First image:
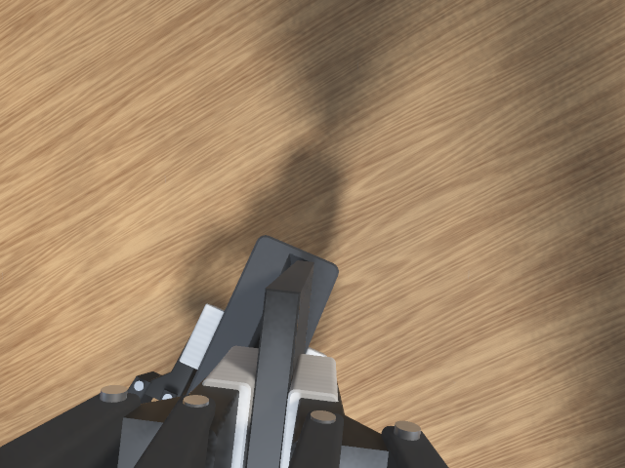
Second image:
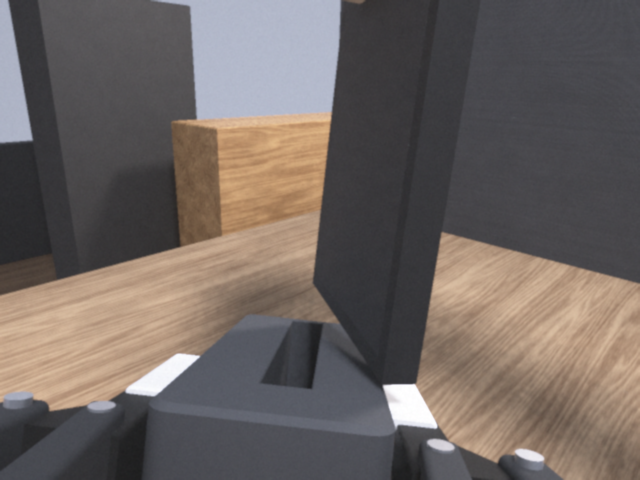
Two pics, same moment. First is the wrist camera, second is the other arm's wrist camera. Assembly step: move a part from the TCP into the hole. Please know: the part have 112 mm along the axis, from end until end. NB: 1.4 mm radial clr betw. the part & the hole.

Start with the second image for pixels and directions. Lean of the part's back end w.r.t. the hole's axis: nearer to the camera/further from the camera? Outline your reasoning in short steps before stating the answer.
If it were straight, the part would be seen about 80° from end-on
It's seen about 69° from end-on
Its back end leans 80 - 69 = 11° nearer to the camera, so its tip points further from the camera
Answer: Nearer
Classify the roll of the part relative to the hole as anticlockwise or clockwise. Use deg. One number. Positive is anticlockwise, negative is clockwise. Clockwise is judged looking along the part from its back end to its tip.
17
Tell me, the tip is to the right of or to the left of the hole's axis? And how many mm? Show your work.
Tip at (352, 323), hole at (299, 345)
Gap along the axis ≈ 7.6 mm
Pushed straight in, it lands at (349, 349)
Its miss has a component of 49.7 px to the right
Scale that way ≈ 3.55 px/mm
Offset = 49.7 / 3.55 = 14.0 mm
Answer: 14.0 mm right
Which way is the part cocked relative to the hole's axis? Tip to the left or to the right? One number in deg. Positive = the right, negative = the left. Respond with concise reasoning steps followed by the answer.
Tip at (352, 323)
50 mm back along its center line: (375, 143)
If it were straight, that would be at (370, 146)
The difference has a component of 3.3 px to the right
At about 3.7 px/mm, that's 3.3 / 3.7 = 0.9 mm
Its back end leans asin(0.9 / 50) = 1° that way, so its tip points to the left
Answer: -1
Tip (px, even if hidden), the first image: (297, 333)
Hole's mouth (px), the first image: (270, 324)
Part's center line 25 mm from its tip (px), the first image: (293, 346)
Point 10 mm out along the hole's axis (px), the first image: (269, 324)
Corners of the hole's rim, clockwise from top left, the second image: (292, 320), (322, 323), (311, 388), (259, 382)
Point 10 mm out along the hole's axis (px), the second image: (303, 309)
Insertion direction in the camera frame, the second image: [-0.10, 0.99, 0.01]
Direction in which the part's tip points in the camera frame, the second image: [-0.11, 0.97, 0.21]
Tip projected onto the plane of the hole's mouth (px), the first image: (297, 333)
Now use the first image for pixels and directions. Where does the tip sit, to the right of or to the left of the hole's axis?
Right
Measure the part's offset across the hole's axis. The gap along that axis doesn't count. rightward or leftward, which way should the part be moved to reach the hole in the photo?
leftward
